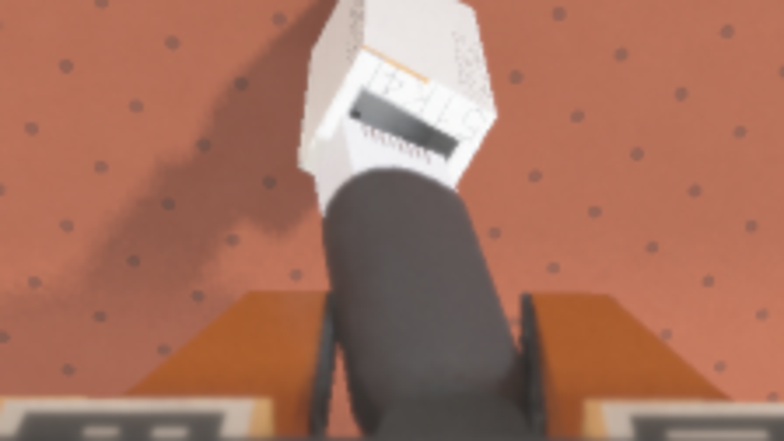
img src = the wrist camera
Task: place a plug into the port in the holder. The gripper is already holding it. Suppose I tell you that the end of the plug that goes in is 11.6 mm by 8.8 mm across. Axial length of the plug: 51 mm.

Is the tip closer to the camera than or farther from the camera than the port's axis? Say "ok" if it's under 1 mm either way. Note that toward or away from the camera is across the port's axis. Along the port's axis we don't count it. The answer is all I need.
closer
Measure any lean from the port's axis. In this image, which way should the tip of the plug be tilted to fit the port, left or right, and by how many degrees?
Right, 6 degrees
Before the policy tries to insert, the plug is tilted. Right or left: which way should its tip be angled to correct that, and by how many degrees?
Right, 6 degrees
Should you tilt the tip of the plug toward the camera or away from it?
away
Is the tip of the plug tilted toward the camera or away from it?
toward
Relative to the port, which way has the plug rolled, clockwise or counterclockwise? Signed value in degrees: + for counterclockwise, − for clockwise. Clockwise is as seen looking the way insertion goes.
3
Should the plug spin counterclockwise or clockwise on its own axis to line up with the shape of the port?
clockwise
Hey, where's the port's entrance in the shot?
[396, 142]
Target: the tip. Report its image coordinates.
[379, 163]
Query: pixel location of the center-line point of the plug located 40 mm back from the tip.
[432, 364]
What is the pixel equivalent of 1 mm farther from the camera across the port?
8.8
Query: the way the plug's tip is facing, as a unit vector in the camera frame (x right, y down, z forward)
[-0.16, -0.52, 0.84]
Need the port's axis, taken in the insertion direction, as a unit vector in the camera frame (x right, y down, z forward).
[-0.06, -0.48, 0.88]
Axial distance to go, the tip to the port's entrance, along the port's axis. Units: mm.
10.7 mm
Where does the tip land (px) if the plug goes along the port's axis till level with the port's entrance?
[378, 128]
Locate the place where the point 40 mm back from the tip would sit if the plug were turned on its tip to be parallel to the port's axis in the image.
[380, 343]
